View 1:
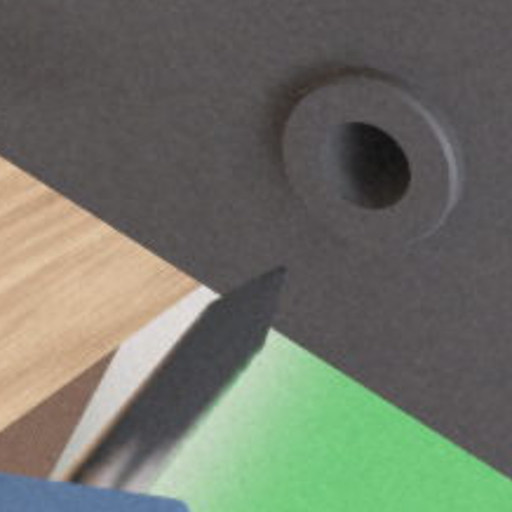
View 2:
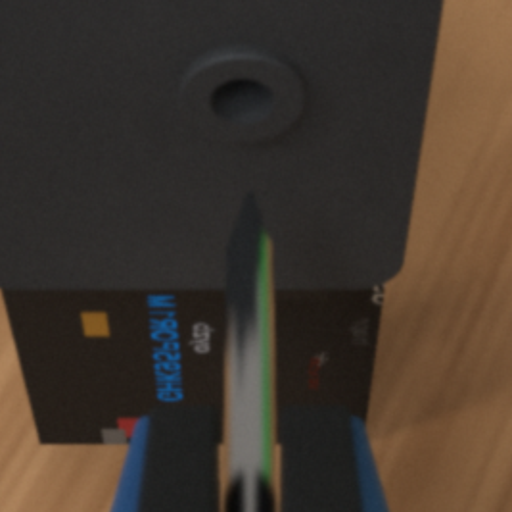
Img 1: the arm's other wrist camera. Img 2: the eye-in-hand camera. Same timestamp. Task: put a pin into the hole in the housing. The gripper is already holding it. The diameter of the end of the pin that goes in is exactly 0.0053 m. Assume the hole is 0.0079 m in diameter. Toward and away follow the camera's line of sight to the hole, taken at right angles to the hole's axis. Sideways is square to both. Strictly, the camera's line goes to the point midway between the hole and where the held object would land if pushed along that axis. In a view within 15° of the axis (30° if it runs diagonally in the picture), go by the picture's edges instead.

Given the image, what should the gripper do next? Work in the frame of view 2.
It's lined up and straight, so push it straight in.
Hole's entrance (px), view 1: (364, 166)
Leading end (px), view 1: (282, 269)
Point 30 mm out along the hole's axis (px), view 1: (183, 384)
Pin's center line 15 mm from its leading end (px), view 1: (188, 383)
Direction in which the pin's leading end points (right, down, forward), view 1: [0.53, -0.66, 0.53]
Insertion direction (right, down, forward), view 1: [0.53, -0.66, 0.53]
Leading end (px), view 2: (249, 193)
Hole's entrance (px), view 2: (242, 101)
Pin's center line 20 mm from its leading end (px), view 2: (249, 341)
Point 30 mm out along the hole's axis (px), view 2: (241, 311)
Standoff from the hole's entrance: 0.0139 m
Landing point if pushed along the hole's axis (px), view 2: (249, 101)
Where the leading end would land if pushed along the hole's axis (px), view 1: (361, 174)
